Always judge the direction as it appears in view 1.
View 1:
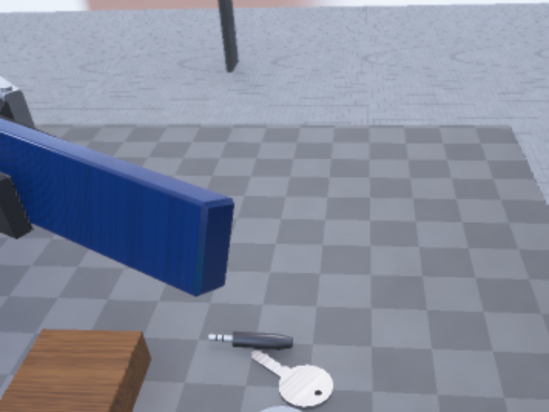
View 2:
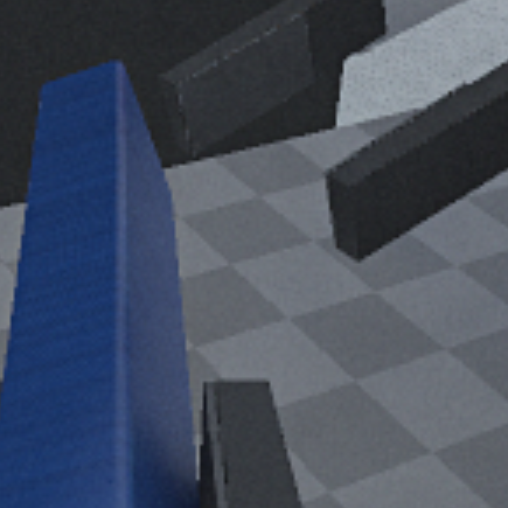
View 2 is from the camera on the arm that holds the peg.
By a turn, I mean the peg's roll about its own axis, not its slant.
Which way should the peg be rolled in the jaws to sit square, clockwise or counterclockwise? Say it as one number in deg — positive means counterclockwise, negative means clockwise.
19

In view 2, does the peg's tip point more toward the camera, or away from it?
Away
